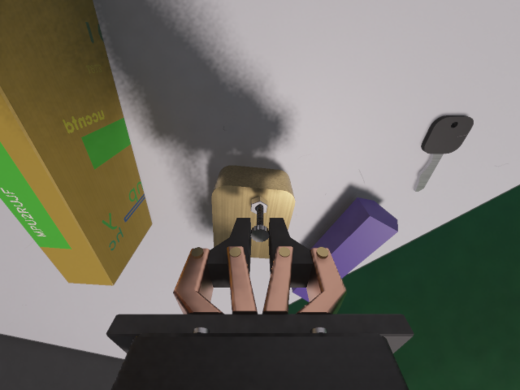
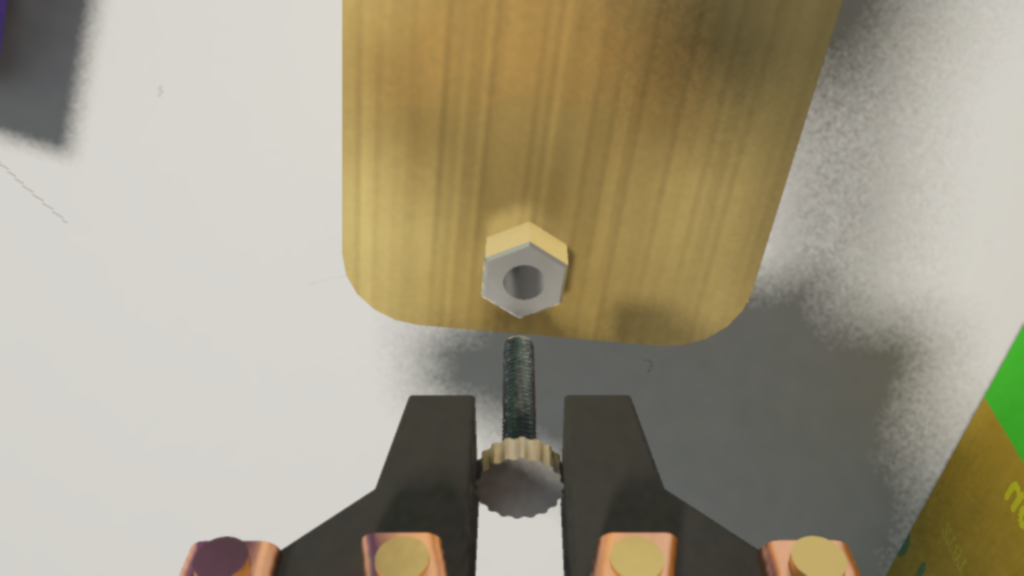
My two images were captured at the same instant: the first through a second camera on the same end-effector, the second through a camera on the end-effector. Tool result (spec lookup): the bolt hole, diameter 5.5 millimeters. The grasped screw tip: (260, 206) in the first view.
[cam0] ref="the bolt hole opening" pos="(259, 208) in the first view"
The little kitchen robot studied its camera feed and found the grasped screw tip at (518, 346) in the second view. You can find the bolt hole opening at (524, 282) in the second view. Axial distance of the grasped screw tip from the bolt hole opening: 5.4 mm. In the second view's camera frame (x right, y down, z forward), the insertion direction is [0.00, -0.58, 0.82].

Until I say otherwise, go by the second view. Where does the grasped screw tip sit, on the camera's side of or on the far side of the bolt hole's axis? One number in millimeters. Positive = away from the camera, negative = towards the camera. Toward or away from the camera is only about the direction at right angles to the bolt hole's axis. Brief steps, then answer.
The second view: tip at (518, 346), bolt hole at (524, 282)
The first view: tip at (260, 206), bolt hole at (259, 208)
Let g be the gap along the axis, d the offset away from the second view's camera, and s the offset to the right in the second view
s ≈ -0.7 mm
In the second view it looks 8.2 mm out along the axis: 0.57 g + 0.82 d = 8.2
In the first view it looks -1.3 mm out along the axis: 0.64 g - 0.77 d + 0.01 s = -1.3
Solving: g = 5.5 mm, d = 6.2 mm
Answer: 6.2
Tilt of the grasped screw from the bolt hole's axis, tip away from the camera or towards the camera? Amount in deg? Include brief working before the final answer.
If it were straight, the grasped screw would be seen about 39° from end-on
It's seen about 39° from end-on
Its back end leans 39 - 39 = 0°
Answer: 0°
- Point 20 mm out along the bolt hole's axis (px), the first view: (258, 231)
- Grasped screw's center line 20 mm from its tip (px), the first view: (260, 230)
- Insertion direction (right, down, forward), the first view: [0.00, -0.58, 0.81]
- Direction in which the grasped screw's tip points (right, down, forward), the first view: [0.01, -0.58, 0.82]
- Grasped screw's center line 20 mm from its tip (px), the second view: (519, 462)
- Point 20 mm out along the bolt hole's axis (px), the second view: (525, 385)
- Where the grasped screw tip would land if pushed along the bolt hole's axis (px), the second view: (518, 320)
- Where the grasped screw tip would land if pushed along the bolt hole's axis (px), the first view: (260, 200)
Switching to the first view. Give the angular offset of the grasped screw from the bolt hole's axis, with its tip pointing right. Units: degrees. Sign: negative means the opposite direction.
0
